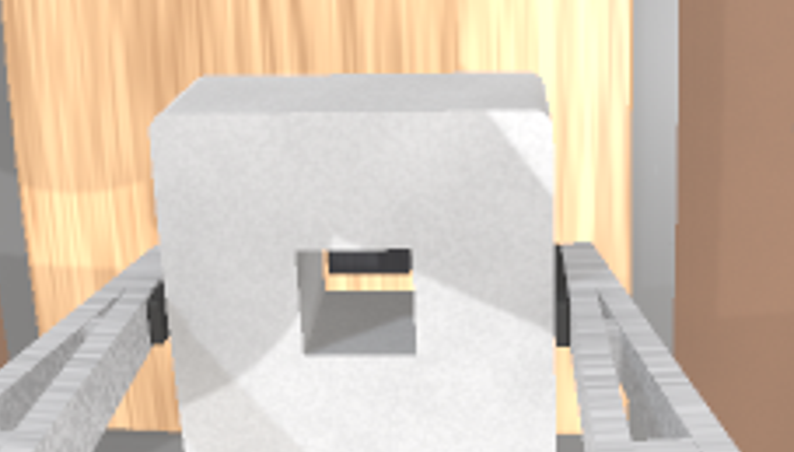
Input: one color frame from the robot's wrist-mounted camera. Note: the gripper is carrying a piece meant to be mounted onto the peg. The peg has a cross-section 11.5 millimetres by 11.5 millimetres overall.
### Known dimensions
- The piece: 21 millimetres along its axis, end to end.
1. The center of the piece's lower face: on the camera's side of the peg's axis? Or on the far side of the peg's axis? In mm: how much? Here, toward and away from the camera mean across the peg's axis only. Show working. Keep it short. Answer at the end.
Leading end at (372, 243), peg at (366, 238)
Gap along the axis ≈ 0.2 mm
Pushed straight on, it lands at (372, 243)
Its miss has a component of 3.1 px away from the camera
Scale that way ≈ 6.82 px/mm
Offset = 3.1 / 6.82 = 0.5 mm
=> Far side, 0.5 mm
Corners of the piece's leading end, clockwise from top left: (190, 75), (545, 70), (548, 395), (219, 394)
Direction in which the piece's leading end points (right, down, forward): [-0.03, -0.15, 0.99]
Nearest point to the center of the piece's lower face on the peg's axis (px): (366, 238)
